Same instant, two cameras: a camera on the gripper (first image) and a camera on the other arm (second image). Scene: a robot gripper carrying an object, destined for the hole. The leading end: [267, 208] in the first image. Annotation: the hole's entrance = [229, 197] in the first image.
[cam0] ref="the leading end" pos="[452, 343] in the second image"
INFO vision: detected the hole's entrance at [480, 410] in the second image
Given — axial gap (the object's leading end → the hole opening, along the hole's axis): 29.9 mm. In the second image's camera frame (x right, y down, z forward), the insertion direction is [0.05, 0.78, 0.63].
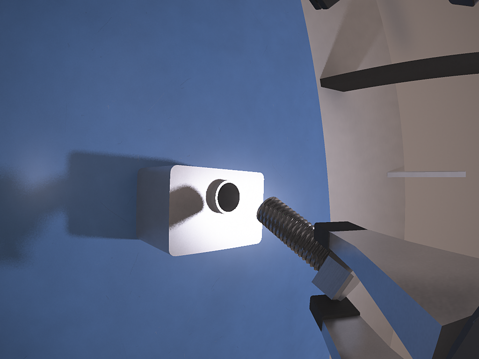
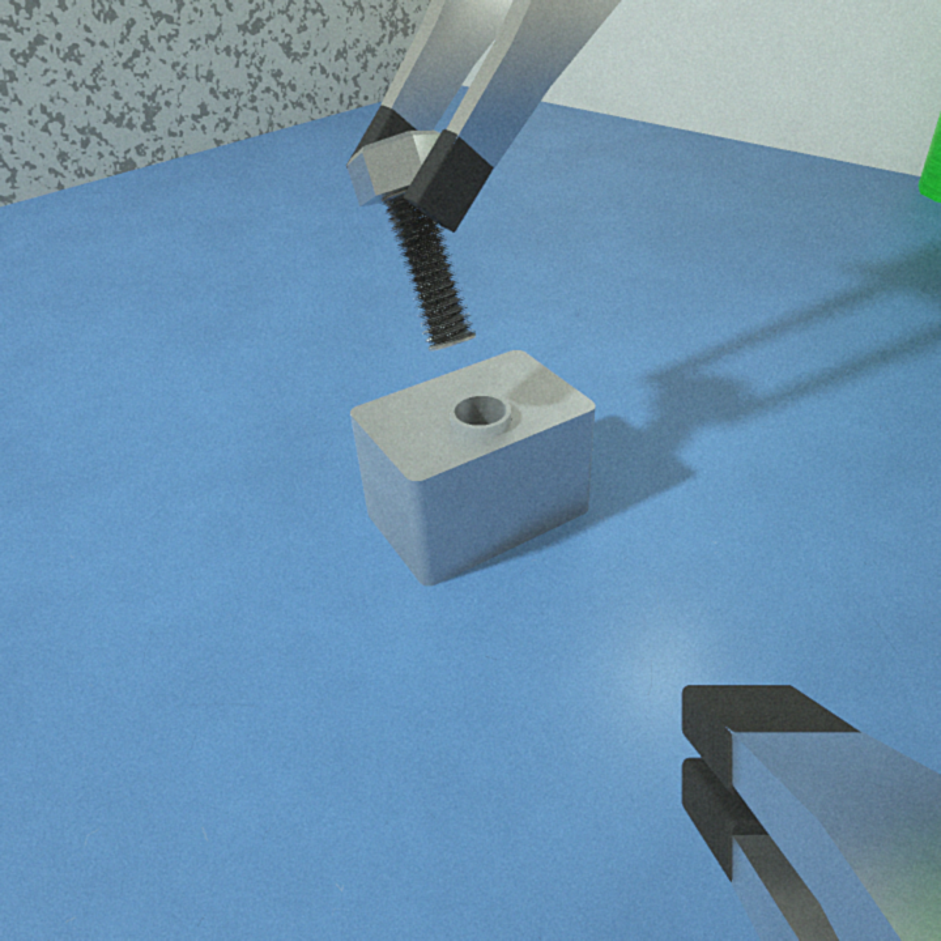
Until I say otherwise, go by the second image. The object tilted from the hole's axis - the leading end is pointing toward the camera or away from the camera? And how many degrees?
25 degrees toward

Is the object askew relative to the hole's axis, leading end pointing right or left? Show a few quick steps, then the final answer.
Leading end at [452, 343]
50 mm back along its center line: [412, 210]
If it were straight, that would be at [443, 213]
The difference has a component of 33.0 px left
At about 2.86 px/mm, that's 33.0 / 2.86 = 11.5 mm
Its back end leans asin(11.5 / 50) = 13° that way, so its leading end points right
Answer: Right

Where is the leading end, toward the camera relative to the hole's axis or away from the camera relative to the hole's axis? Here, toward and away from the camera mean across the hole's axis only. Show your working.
The second image: leading end at [452, 343], hole at [480, 410]
The first image: leading end at [267, 208], hole at [229, 197]
Let g be the gap along the axis, d the offset away from the second image's camera, and s the offset to the right in the second image
s ≈ -9.3 mm
In the second image it looks 25.5 mm out along the axis: 0.82 g + 0.57 d + 0.01 s = 25.5
In the first image it looks 5.6 mm across the axis (down is positive): 0.9 d - 0.44 s = 5.6
Solving: g = 30.0 mm, d = 1.7 mm
Answer: Away

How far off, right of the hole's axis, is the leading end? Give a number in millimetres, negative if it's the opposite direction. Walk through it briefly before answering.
Leading end at [452, 343], hole at [480, 410]
Gap along the axis ≈ 29.9 mm
Pushed straight in, it lands at [457, 409]
Its miss has a component of 23.2 px left
Scale that way ≈ 2.5 px/mm
Offset = 23.2 / 2.5 = 9.3 mm
Answer: -9.3
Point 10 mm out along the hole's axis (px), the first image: [238, 198]
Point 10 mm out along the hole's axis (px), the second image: [479, 389]
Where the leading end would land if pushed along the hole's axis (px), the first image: [236, 205]

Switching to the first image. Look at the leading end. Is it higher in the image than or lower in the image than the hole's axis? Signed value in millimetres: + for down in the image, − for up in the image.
5.4

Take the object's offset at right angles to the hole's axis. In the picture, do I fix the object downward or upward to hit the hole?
Fix it upward in the picture.
